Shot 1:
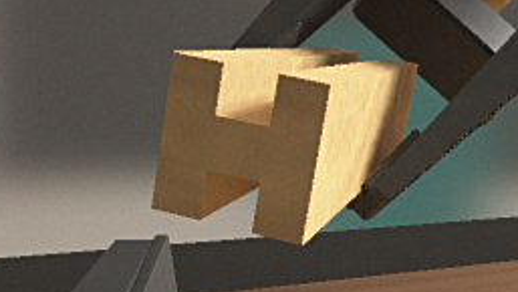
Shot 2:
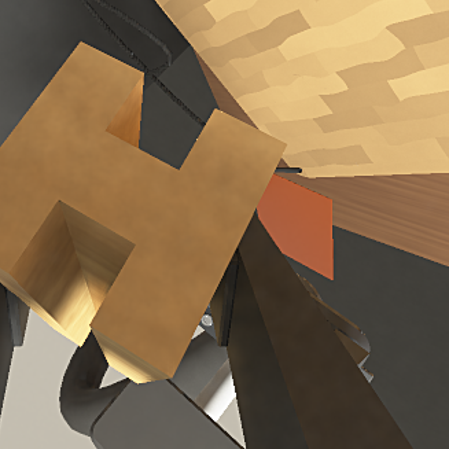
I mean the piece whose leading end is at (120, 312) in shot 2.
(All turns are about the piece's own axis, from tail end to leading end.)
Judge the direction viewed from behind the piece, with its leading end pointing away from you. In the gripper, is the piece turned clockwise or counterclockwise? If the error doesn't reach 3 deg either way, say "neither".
clockwise
